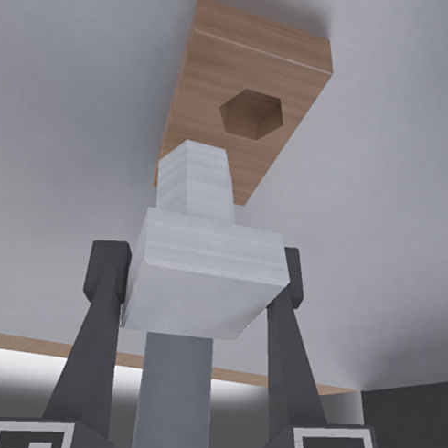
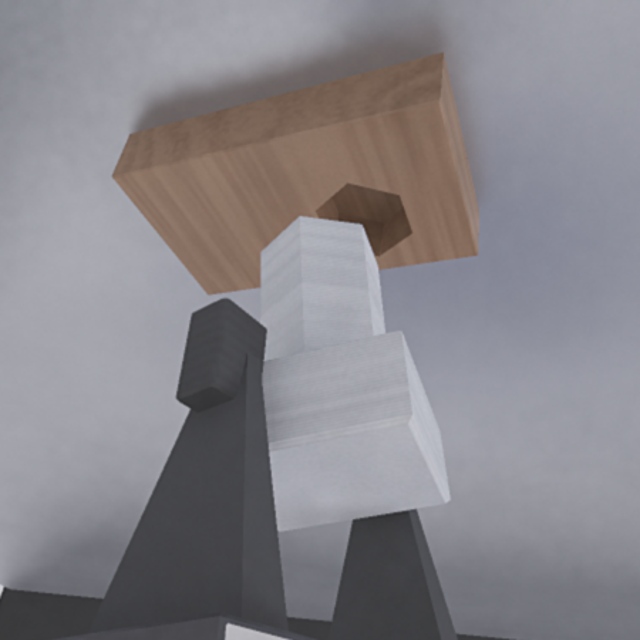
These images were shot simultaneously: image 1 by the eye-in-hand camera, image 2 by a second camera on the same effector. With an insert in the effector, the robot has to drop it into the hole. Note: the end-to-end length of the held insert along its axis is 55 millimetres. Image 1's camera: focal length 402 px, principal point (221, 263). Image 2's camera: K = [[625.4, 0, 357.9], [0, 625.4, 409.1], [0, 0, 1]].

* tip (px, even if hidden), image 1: (196, 167)
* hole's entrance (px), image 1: (251, 116)
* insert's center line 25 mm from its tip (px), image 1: (197, 223)
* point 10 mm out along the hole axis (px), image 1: (251, 136)
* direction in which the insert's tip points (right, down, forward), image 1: [-0.05, -0.83, 0.56]
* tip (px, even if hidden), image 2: (320, 255)
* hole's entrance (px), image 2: (364, 222)
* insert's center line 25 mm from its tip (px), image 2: (325, 348)
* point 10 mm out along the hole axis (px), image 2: (360, 250)
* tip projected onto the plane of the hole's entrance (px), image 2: (337, 161)
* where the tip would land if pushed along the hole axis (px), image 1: (201, 102)

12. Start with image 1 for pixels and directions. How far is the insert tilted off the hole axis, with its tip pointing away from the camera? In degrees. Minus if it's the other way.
+9

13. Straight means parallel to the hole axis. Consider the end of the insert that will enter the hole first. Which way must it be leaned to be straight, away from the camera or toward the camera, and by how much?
Toward the camera, 9°

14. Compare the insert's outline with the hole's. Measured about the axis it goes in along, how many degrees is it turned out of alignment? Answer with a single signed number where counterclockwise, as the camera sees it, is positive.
-3 degrees

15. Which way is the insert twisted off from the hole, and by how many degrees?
Clockwise, 3°

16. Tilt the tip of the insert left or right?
Right

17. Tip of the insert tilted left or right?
Left

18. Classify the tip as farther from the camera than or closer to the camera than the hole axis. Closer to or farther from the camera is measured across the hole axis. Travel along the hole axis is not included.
closer

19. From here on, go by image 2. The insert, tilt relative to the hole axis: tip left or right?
left

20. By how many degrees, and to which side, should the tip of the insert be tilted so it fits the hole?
10° to the right
